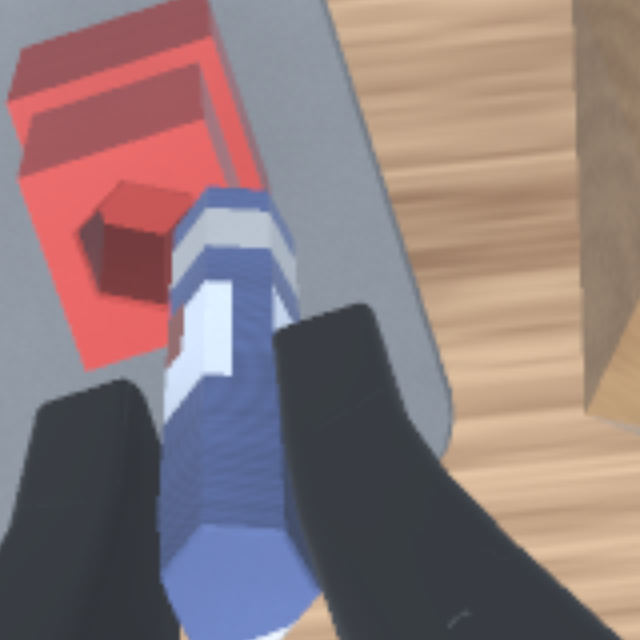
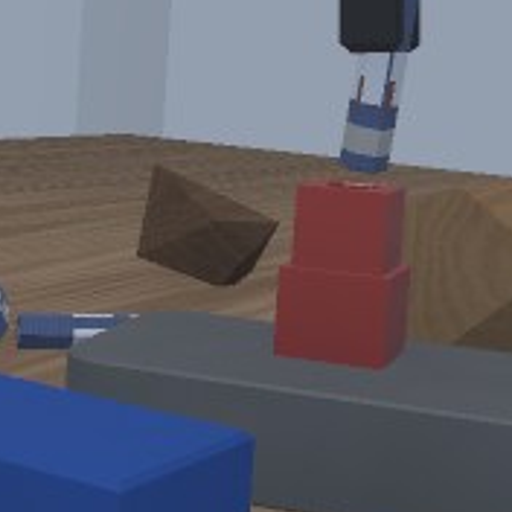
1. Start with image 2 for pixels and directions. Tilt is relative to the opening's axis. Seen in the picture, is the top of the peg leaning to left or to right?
right

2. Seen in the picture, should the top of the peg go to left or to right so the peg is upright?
left

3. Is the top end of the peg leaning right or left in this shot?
Right.

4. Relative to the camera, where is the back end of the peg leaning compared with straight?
Toward the camera

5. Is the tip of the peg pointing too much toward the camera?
No

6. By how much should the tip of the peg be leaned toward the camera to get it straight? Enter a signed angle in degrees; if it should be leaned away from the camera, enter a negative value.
6°

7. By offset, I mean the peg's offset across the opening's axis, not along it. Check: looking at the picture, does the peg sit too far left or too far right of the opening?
Too far right

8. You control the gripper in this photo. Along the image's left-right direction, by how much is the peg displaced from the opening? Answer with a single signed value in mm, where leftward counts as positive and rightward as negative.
-1.9 mm

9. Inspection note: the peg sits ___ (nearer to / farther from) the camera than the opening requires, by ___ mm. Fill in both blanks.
Farther from, 8.0 mm

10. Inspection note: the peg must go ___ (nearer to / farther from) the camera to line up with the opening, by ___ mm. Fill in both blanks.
Nearer to, 8.0 mm

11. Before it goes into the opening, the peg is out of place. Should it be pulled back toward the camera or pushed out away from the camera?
Pulled back
